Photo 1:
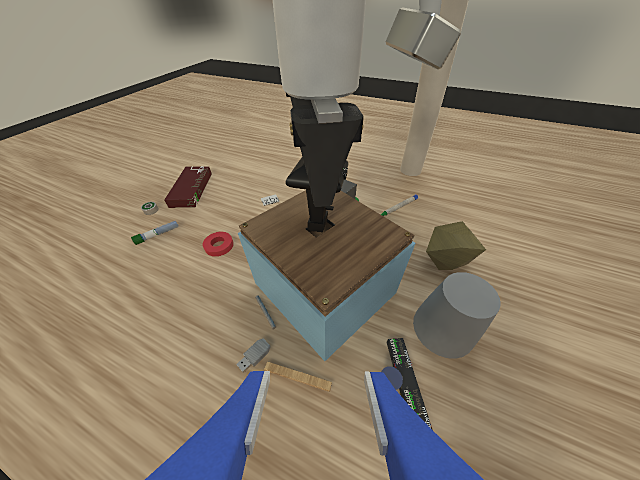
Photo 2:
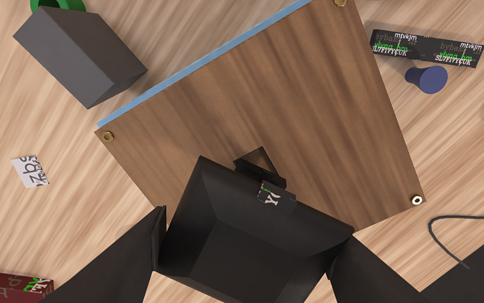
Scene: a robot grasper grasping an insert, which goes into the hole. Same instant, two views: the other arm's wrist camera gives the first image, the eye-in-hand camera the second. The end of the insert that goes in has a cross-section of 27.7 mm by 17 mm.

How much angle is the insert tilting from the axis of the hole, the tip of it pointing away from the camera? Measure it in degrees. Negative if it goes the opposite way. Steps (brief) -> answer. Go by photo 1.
If it were straight, the insert would be seen about 47° from end-on
It's seen about 55° from end-on
Its tail end leans 55 - 47 = 8° farther from the camera, so its tip points closer to the camera
=> -8
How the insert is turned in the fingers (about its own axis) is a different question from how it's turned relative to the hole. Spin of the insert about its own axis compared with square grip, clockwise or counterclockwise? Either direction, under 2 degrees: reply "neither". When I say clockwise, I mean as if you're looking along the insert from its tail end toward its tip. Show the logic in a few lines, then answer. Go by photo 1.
Across its tip, its midline runs from (310, 223) to (325, 225)
Square in the fingers, that would run from (310, 225) to (325, 224)
So it's rolled about 20° clockwise
=> Clockwise
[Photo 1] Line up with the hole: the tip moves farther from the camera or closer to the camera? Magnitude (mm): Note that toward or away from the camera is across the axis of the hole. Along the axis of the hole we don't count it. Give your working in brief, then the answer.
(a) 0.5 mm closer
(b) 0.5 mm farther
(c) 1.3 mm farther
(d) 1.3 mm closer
Photo 1: tip at (317, 224), hole at (320, 226)
Photo 2: tip at (256, 180), hole at (259, 174)
Let g be the gap along the axis, d the offset away from photo 1's camera, and s the offset to the right in photo 1
s ≈ -2.8 mm
In photo 1 it looks 2.4 mm out along the axis: 0.73 g + 0.68 d = 2.4
In photo 2 it looks -2.2 mm across the axis (right is positive): -0.93 d + 0.37 s = -2.2
Solving: g = 2.1 mm, d = 1.3 mm
=> d
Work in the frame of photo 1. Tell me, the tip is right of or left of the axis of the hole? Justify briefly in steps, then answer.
Tip at (317, 224), hole at (320, 226)
Gap along the axis ≈ 2.2 mm
Pushed straight in, it lands at (317, 226)
Its miss has a component of 2.5 px left
Scale that way ≈ 0.9 px/mm
Offset = 2.5 / 0.9 = 2.8 mm
=> Left
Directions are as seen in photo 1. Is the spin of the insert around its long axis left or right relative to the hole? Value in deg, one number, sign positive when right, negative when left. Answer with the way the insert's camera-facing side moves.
+36
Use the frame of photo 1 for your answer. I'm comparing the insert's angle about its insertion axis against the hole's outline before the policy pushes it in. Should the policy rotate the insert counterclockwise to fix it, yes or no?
No.
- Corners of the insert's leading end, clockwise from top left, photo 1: (313, 217), (327, 219), (322, 232), (308, 230)
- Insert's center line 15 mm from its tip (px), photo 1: (318, 213)
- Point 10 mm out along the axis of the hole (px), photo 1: (320, 220)
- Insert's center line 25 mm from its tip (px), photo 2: (253, 201)
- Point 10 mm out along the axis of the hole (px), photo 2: (261, 183)
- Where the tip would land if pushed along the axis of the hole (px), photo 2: (256, 178)
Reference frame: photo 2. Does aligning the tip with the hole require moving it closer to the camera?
Yes
